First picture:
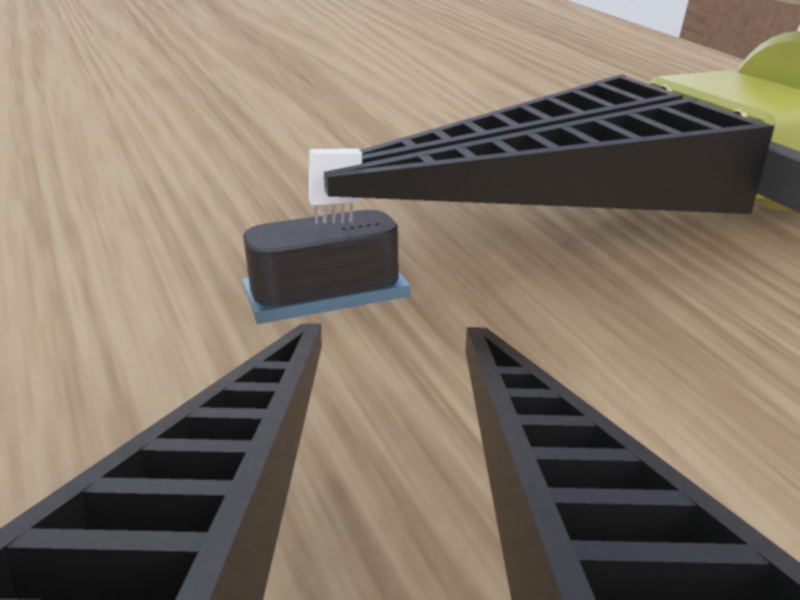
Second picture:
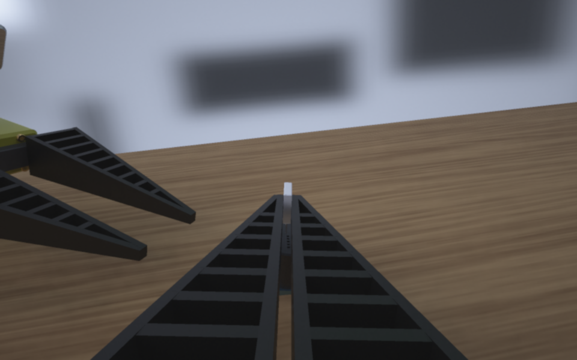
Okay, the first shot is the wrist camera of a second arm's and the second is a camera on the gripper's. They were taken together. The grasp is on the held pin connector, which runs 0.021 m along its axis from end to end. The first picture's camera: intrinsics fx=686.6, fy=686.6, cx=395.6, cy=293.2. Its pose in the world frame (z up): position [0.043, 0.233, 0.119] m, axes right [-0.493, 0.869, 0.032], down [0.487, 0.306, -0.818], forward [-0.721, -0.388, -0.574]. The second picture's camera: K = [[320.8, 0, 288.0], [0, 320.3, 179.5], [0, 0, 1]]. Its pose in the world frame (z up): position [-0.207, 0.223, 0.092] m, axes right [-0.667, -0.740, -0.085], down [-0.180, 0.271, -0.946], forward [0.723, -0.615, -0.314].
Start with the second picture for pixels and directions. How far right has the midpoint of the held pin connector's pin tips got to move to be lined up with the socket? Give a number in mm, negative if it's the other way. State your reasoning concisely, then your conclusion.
Tip at (286, 227), socket at (288, 241)
Gap along the axis ≈ 2.8 mm
Pushed straight in, it lands at (285, 232)
Its miss has a component of 2.8 px left
Scale that way ≈ 2.13 px/mm
Offset = 2.8 / 2.13 = 1.3 mm
Answer: 1.3
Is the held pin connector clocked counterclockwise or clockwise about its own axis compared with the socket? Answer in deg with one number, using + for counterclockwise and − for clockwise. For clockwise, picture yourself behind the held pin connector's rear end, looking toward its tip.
-2
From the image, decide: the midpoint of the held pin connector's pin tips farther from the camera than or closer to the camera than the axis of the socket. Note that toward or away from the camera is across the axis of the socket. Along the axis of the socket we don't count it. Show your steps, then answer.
The second picture: tip at (286, 227), socket at (288, 241)
The first picture: tip at (333, 222), socket at (360, 226)
Let g be the gap along the axis, d the offset away from the second picture's camera, and s the offset to the right in the second picture
s ≈ -1.3 mm
In the second picture it looks 6.4 mm out along the axis: 0.87 g + 0.49 d = 6.4
In the first picture it looks -7.7 mm across the axis (right is positive): -0.97 d - 0.23 s = -7.7
Solving: g = 2.7 mm, d = 8.2 mm
Answer: Farther
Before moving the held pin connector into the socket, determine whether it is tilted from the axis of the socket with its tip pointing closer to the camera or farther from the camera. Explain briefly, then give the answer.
If it were straight, the held pin connector would be seen about 63° from end-on
It's seen about 58° from end-on
Its rear end leans 63 - 58 = 5° closer to the camera, so its tip points farther from the camera
Answer: Farther
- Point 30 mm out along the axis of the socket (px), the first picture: (356, 123)
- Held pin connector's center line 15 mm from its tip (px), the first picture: (335, 171)
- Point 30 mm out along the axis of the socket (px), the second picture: (292, 179)
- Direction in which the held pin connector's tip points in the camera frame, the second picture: [-0.04, 0.92, 0.39]
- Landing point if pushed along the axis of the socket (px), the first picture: (334, 231)
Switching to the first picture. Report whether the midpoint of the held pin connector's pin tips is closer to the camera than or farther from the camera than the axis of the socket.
Closer
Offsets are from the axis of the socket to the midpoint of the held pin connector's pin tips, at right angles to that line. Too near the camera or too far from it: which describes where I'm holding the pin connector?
Too near the camera.
